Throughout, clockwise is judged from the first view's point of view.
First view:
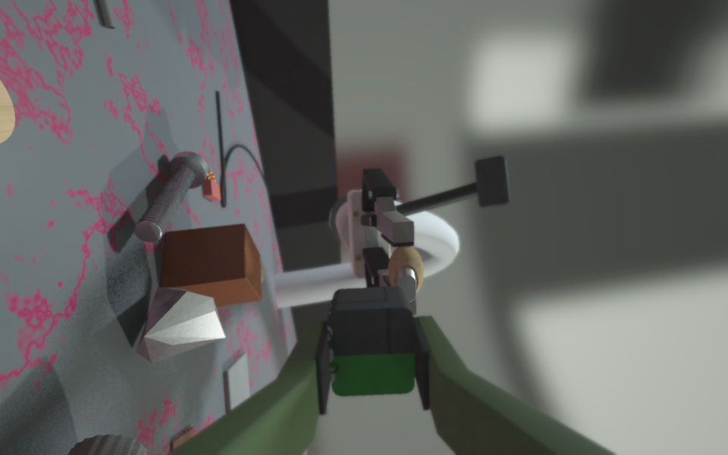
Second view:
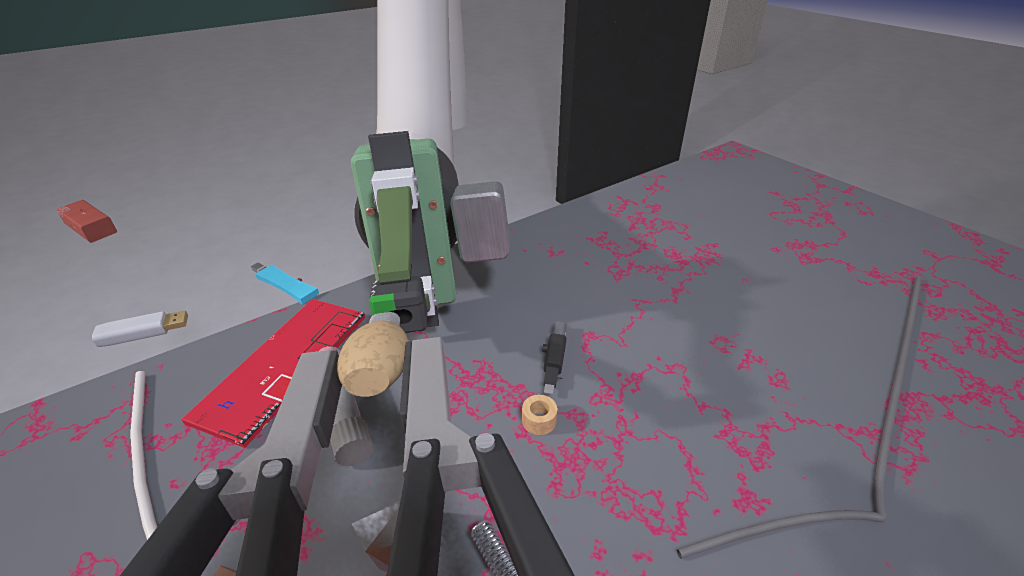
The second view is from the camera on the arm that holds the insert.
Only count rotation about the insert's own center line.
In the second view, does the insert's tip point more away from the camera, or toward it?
away
